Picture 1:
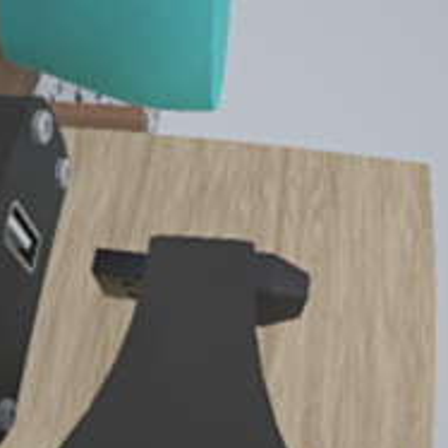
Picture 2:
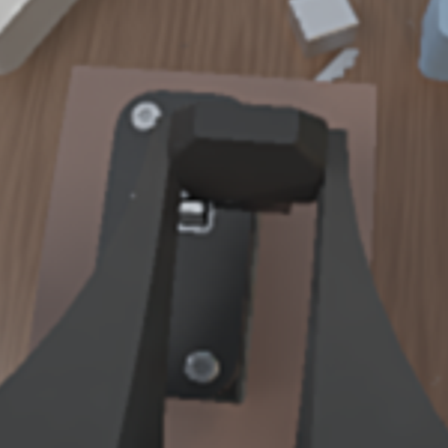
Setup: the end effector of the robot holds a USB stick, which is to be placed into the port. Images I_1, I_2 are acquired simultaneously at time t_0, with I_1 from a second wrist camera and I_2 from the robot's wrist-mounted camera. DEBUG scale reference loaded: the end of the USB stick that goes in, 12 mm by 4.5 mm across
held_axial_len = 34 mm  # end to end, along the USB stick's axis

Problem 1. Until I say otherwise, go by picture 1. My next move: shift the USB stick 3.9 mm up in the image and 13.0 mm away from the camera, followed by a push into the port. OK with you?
Not yet. That move goes the wrong way. Shift the USB stick 3.9 mm up in the image and 13.0 mm towards the camera. Then slide it straight in.
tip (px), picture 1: (99, 273)
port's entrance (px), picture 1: (23, 238)
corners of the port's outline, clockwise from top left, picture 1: (14, 203), (39, 239), (31, 270), (4, 236)
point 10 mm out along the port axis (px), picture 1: (87, 245)
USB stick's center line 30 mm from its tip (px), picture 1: (281, 294)
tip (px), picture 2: (252, 198)
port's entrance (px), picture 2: (171, 209)
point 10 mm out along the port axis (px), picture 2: (163, 194)
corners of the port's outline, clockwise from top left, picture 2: (135, 191), (211, 197), (208, 228), (131, 221)
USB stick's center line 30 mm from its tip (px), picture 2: (247, 133)
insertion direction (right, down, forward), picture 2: [0.06, 0.34, 0.94]
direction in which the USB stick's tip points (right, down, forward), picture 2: [0.07, 0.34, 0.94]
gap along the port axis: 9.1 mm
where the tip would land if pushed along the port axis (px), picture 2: (253, 211)
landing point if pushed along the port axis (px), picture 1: (48, 266)
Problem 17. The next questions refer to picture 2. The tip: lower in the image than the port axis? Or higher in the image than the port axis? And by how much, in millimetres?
lower, 0.5 mm
